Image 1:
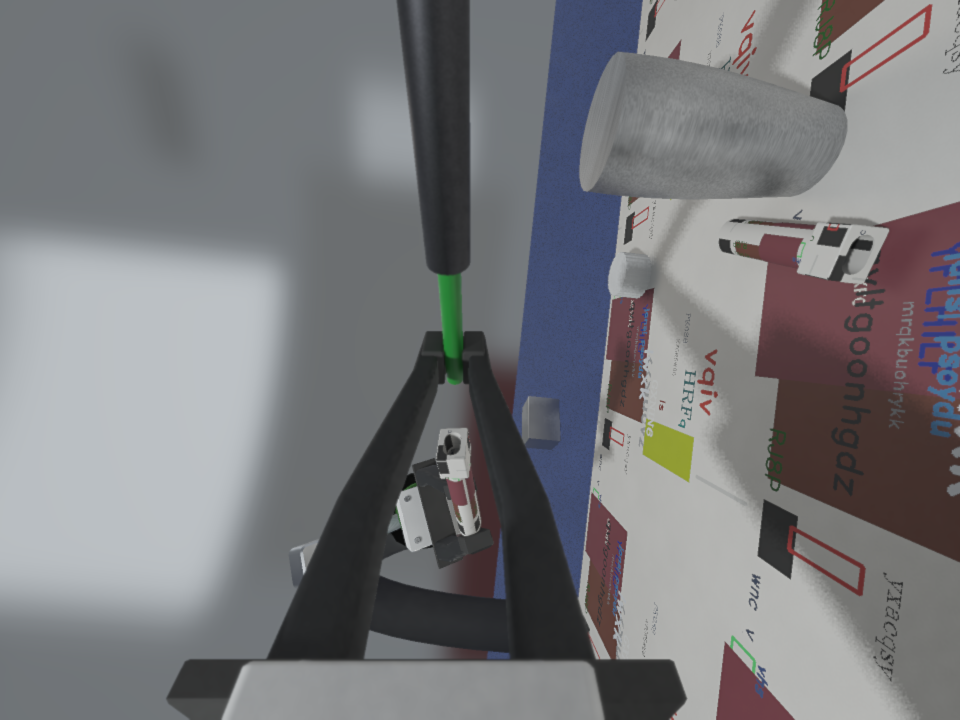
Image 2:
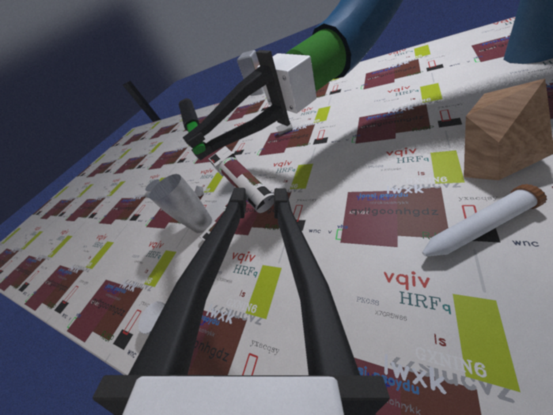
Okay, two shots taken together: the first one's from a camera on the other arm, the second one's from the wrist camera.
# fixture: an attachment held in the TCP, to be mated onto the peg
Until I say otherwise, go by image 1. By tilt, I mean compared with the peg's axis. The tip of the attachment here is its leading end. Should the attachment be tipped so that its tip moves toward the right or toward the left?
Its tip should move toward the right.

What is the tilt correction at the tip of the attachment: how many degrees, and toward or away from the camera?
14° toward the camera

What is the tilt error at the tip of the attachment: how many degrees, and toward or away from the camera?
14° away from the camera

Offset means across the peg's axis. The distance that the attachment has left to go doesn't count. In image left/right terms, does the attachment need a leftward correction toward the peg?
No

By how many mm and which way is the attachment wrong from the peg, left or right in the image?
3.8 mm left

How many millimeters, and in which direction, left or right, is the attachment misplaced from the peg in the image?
3.8 mm, left

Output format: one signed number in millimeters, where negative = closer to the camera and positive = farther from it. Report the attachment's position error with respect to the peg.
-17.0
